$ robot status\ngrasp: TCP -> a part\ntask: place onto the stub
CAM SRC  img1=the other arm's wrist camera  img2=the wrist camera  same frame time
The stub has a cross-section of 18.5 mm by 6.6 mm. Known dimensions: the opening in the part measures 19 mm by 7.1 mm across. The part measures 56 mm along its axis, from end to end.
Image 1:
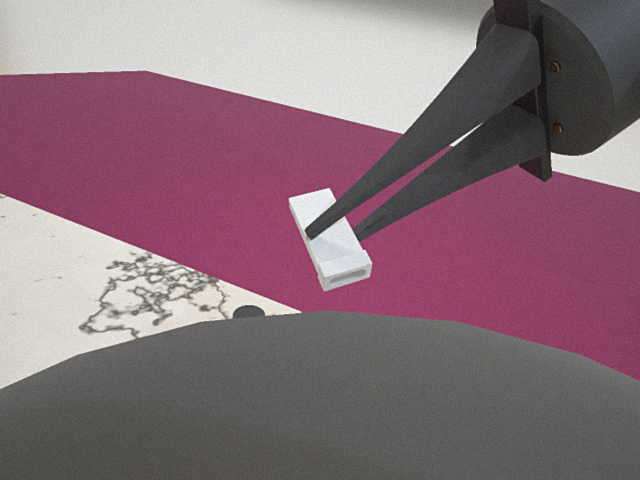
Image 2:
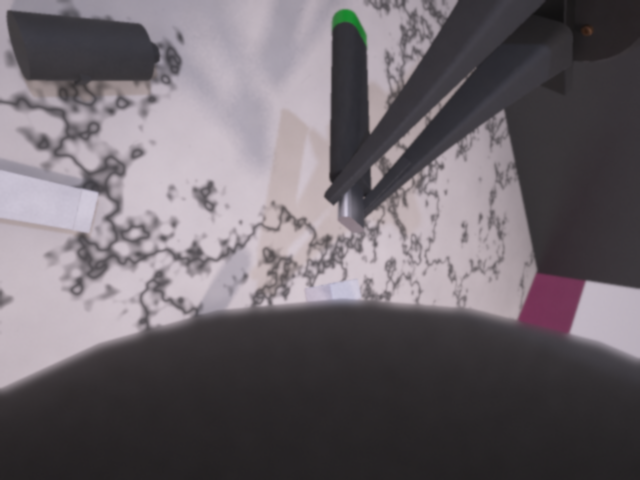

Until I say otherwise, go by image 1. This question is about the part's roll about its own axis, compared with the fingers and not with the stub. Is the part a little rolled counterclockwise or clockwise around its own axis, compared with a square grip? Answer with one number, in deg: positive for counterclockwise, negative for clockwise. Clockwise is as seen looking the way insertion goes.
27

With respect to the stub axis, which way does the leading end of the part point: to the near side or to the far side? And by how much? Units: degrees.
1 degree to the far side

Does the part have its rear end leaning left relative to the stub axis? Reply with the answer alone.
yes

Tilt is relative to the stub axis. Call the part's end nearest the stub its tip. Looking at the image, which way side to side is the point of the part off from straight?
Right

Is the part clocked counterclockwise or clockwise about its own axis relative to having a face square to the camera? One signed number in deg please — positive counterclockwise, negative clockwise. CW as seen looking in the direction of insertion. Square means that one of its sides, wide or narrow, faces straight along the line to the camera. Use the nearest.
17

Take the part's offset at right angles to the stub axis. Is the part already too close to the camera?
No

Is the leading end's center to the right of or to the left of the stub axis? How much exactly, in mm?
8.9 mm right

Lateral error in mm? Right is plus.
8.9 mm
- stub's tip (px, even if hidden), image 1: (328, 330)
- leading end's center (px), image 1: (347, 277)
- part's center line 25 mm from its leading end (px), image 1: (329, 238)
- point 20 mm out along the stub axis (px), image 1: (328, 288)
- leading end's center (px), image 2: (332, 283)
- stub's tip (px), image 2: (351, 225)
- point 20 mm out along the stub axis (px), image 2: (351, 267)
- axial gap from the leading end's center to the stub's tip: 28.7 mm
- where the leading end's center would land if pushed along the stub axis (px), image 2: (333, 218)
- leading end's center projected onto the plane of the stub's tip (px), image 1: (350, 334)

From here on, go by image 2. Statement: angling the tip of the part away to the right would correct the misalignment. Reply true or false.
true

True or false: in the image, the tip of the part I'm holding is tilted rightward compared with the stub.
False
